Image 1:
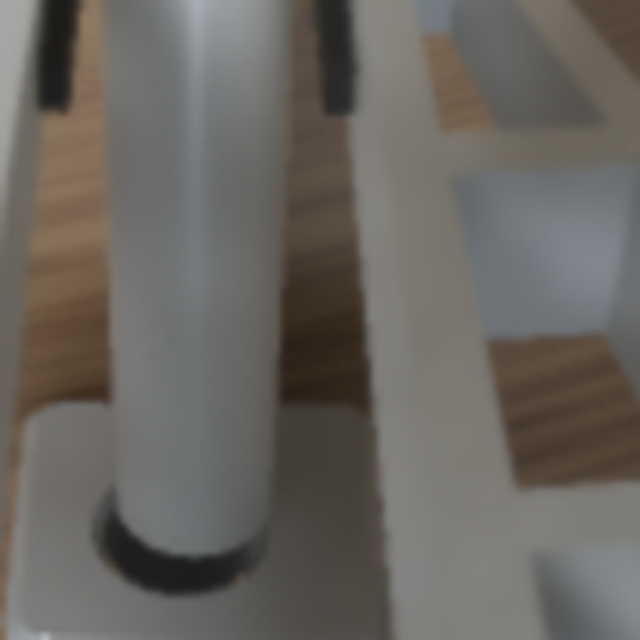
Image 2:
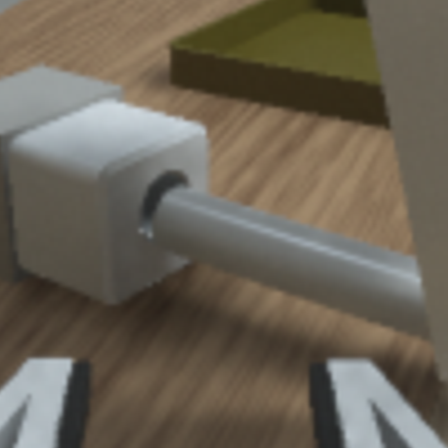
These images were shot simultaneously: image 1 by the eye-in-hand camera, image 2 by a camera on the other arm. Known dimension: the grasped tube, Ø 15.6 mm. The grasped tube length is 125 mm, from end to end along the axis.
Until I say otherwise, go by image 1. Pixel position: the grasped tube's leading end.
[194, 497]

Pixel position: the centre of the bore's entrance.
[181, 528]

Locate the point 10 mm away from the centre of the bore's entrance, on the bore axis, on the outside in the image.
[180, 472]

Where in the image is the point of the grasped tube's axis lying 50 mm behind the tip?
[196, 147]

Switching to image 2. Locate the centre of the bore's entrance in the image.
[166, 207]

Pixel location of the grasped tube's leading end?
[174, 218]

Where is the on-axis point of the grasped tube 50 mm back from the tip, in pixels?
[354, 278]

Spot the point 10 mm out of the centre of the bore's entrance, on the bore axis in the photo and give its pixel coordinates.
[199, 217]

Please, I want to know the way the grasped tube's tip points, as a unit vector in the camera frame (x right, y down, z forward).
[-0.78, -0.19, 0.60]

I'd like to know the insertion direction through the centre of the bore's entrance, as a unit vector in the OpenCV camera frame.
[-0.78, -0.19, 0.60]

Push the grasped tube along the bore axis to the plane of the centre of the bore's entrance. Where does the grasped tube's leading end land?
[162, 215]

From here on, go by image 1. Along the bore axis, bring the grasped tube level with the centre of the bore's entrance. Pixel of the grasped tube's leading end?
[194, 517]

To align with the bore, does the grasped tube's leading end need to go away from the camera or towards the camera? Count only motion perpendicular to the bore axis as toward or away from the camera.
Towards
